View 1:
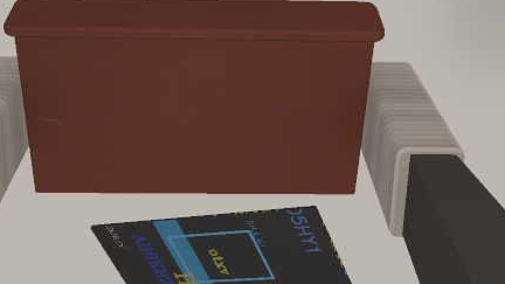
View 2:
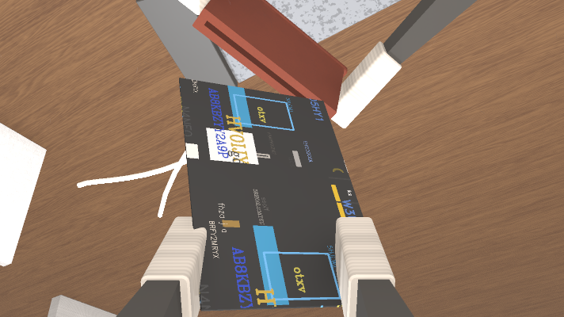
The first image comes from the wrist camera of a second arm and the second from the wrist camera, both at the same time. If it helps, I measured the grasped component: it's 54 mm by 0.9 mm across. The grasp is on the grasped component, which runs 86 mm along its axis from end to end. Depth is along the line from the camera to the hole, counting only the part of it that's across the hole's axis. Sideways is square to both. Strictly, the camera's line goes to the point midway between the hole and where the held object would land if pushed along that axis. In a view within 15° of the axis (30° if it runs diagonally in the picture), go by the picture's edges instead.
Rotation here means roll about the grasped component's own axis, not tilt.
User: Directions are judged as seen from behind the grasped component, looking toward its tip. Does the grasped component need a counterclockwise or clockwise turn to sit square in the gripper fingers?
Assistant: counterclockwise

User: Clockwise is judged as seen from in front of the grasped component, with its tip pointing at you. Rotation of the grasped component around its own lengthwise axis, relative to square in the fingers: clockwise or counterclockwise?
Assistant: counterclockwise

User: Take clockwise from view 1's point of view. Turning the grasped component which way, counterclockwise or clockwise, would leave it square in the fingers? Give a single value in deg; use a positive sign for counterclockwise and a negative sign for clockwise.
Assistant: -20
